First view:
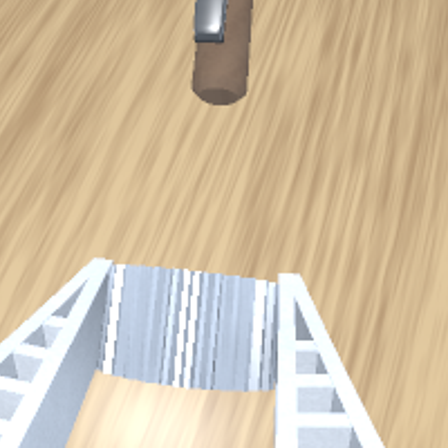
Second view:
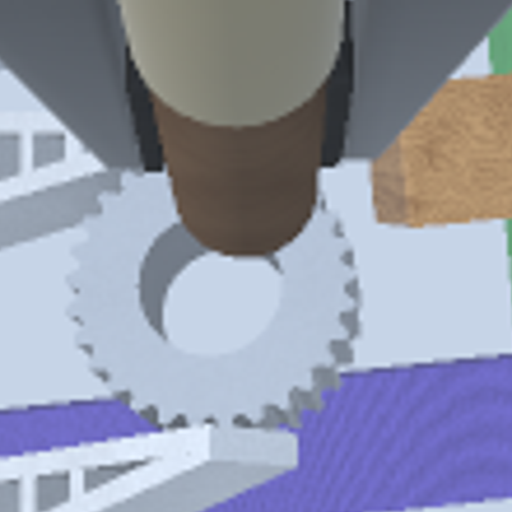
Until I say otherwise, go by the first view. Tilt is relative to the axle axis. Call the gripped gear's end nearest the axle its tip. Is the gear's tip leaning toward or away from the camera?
It's leaning toward the camera.
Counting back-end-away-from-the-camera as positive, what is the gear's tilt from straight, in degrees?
4 degrees
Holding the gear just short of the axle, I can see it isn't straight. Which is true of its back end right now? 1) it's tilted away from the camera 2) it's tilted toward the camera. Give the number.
1
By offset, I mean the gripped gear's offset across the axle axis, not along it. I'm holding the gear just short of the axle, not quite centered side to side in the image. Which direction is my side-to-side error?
Leftward.
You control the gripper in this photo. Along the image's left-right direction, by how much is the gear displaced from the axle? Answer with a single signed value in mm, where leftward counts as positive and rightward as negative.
+1 mm
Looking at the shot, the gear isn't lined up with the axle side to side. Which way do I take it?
Right
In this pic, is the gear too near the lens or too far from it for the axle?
Too near
